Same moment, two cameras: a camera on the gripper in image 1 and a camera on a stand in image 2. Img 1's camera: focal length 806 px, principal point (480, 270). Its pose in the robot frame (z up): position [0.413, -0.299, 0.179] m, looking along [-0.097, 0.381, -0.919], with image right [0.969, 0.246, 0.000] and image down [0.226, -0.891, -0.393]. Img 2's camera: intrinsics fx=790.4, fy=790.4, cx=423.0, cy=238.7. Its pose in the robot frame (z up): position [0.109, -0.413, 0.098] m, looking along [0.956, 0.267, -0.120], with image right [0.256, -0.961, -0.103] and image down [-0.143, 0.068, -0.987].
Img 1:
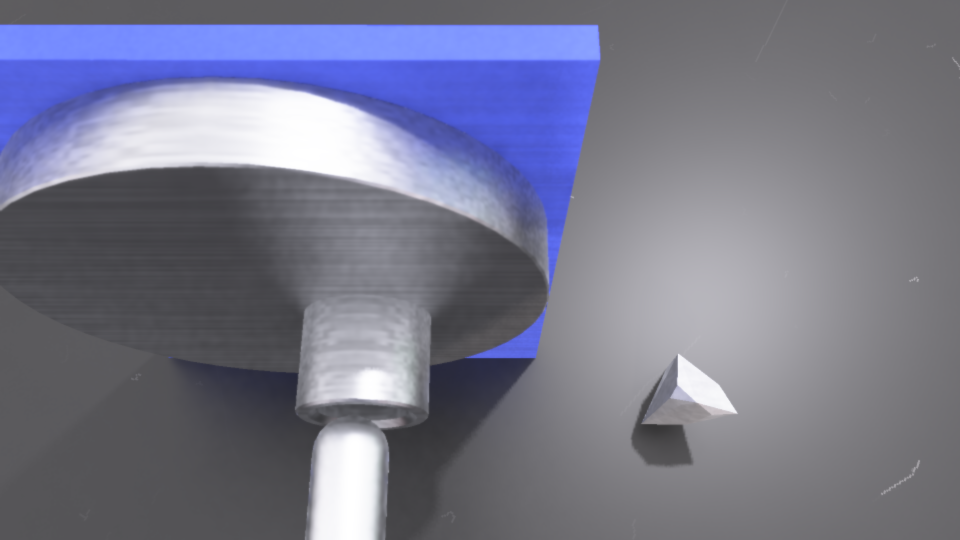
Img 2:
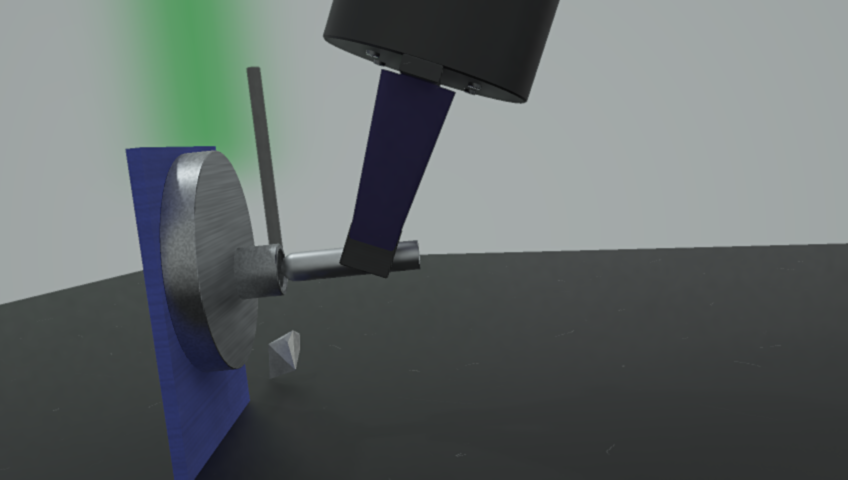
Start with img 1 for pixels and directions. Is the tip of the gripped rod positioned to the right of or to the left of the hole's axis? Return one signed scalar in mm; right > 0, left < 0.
-1.4

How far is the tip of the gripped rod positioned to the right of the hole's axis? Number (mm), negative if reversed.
-1.4

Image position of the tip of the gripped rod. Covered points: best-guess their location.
(353, 417)

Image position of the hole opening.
(362, 417)

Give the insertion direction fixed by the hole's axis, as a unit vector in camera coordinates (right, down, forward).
[0.00, -0.92, 0.39]

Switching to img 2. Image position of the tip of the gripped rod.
(281, 268)

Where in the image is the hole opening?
(282, 269)

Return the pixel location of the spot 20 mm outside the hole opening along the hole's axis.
(332, 264)

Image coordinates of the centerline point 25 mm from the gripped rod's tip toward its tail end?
(345, 261)

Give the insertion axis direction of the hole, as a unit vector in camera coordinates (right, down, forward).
[-0.99, 0.10, 0.02]

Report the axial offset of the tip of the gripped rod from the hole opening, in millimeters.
0.2 mm

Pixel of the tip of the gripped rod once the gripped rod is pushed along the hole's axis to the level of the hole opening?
(281, 268)

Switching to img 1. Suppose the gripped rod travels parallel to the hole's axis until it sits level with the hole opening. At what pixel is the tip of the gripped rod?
(353, 416)
